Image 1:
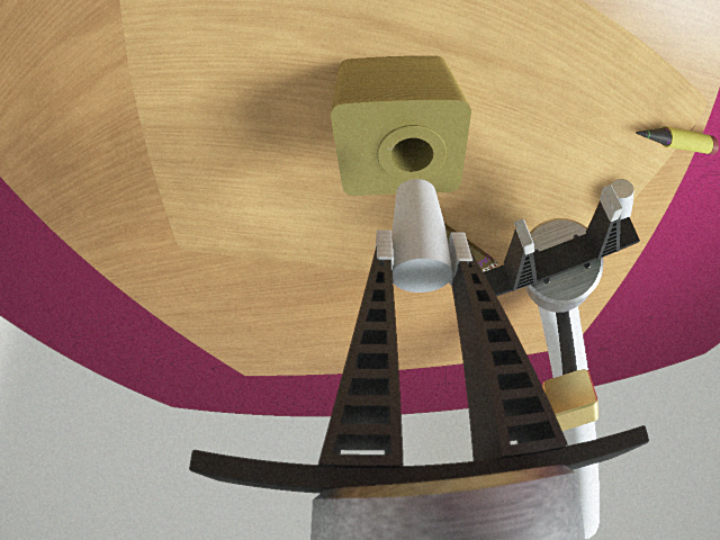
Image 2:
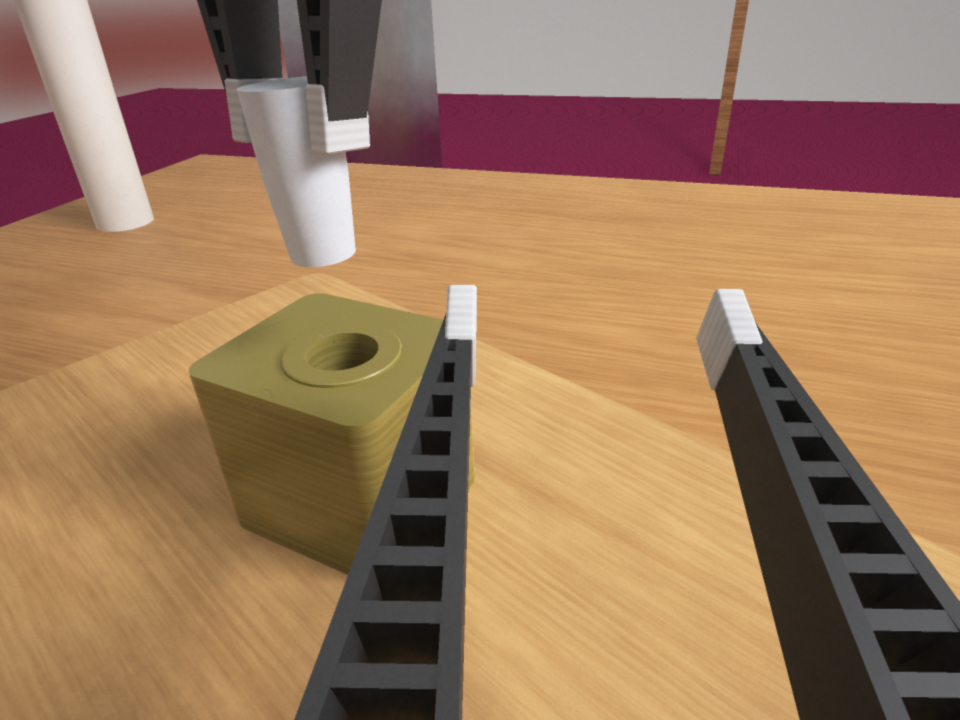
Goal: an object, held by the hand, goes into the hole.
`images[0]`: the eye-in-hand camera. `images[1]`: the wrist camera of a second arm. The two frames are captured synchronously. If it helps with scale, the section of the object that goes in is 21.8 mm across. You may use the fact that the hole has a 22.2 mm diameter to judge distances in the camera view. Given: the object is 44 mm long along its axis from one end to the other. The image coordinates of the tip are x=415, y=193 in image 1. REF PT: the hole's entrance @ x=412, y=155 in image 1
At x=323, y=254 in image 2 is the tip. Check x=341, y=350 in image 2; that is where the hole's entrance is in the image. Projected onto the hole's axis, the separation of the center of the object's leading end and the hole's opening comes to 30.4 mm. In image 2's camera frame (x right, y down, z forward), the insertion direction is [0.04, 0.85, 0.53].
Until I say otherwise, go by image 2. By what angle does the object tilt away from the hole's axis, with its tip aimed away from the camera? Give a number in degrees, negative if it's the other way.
-1
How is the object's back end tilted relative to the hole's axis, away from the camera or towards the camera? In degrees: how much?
1° away
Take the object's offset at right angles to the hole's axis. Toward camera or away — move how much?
2 mm toward the camera.
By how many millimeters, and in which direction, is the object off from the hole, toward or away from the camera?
2 mm away from the camera
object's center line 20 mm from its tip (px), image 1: x=418, y=227
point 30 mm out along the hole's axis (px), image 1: x=418, y=194
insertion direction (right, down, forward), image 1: [0.01, -0.82, 0.57]
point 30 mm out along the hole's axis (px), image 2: x=325, y=257
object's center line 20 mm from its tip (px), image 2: x=307, y=182
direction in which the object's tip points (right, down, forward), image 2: [0.08, 0.85, 0.52]
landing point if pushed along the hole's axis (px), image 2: x=340, y=348
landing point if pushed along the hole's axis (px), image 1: x=409, y=154
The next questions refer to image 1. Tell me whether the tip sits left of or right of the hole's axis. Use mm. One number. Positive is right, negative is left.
-1
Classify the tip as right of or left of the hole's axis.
left
